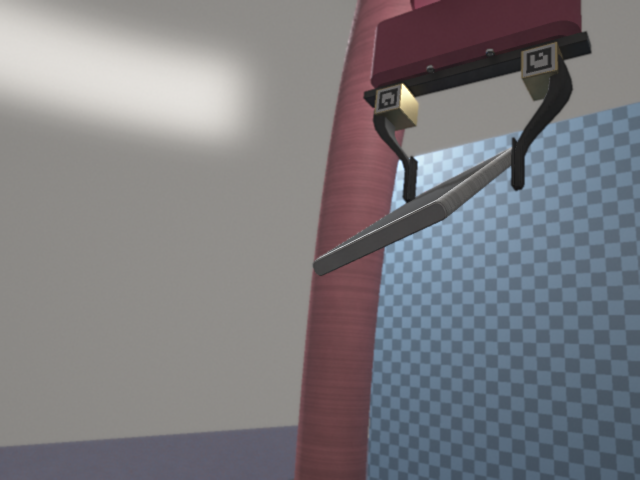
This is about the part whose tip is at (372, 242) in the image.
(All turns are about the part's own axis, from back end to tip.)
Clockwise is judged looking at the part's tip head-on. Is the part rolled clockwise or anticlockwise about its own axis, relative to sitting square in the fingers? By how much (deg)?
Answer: 18° anticlockwise

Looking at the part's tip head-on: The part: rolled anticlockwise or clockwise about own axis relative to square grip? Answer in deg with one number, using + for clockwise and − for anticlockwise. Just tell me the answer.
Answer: -18

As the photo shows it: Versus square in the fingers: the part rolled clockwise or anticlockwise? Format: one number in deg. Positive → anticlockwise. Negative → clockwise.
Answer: 18

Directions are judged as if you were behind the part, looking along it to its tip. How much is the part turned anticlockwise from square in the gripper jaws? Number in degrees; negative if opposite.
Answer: -18
